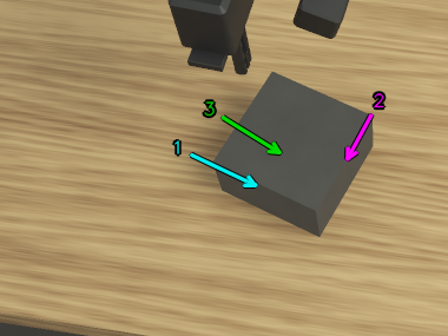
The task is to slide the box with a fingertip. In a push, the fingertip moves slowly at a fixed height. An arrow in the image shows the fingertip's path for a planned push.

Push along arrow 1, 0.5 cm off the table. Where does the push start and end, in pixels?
From [191, 155] to [255, 185]

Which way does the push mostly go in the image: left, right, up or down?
right

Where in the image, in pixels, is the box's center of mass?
[295, 153]

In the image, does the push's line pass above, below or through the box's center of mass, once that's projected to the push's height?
Below it

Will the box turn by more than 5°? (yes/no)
yes
